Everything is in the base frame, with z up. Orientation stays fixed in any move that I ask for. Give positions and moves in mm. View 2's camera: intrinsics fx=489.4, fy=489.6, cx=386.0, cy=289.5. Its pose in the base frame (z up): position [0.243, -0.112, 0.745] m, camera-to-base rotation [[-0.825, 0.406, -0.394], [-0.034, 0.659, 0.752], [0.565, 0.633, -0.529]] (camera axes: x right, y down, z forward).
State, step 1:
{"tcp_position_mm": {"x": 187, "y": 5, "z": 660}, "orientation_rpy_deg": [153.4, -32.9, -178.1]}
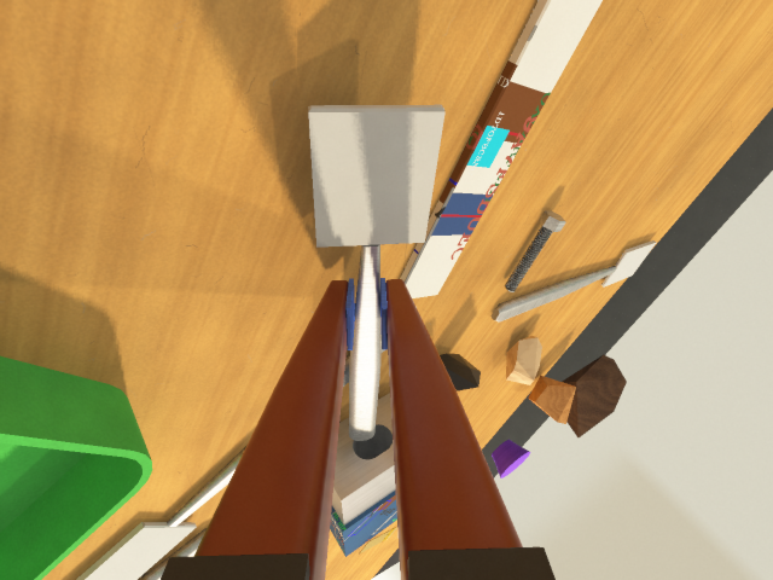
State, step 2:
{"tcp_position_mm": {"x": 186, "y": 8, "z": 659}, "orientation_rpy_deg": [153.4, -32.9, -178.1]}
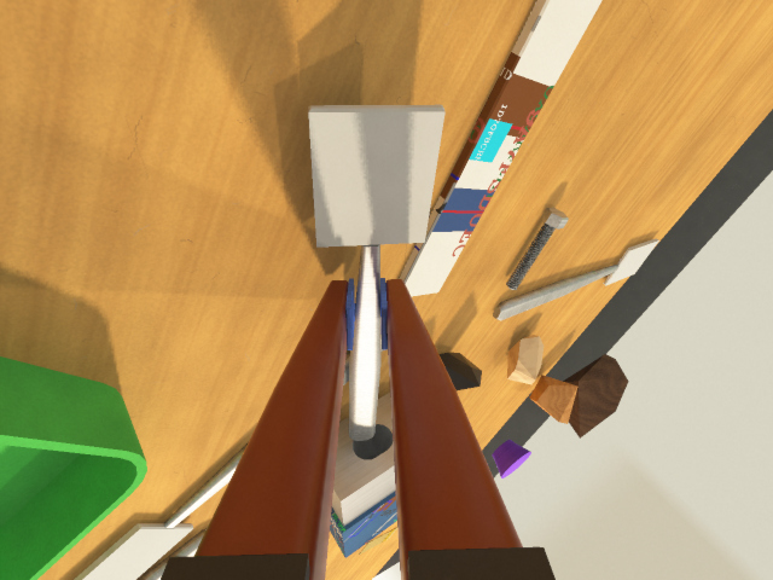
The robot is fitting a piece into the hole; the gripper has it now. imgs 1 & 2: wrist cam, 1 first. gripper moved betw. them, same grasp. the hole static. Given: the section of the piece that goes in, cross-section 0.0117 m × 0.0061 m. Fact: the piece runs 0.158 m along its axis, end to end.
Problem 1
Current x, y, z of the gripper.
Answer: {"x": 186, "y": 8, "z": 659}
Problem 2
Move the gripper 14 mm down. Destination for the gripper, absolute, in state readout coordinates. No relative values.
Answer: {"x": 186, "y": 8, "z": 645}
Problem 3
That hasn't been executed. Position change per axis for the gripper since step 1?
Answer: {"x": -1, "y": 3, "z": -1}
